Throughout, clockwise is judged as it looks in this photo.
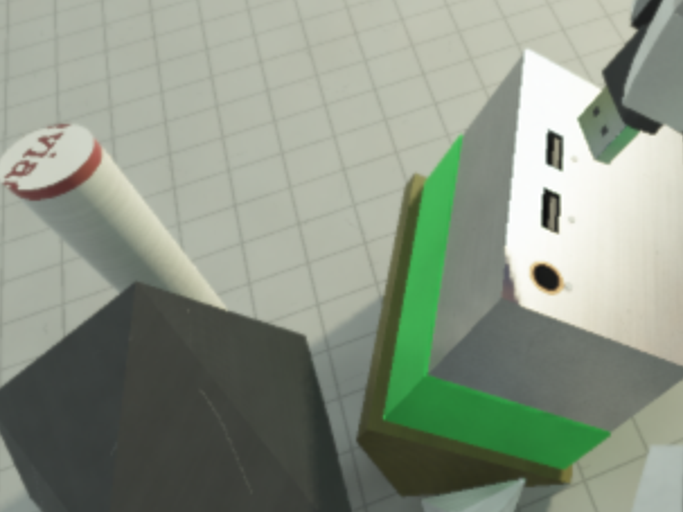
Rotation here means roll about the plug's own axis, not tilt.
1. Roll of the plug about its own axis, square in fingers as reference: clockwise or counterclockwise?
counterclockwise
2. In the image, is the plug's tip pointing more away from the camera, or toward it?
away
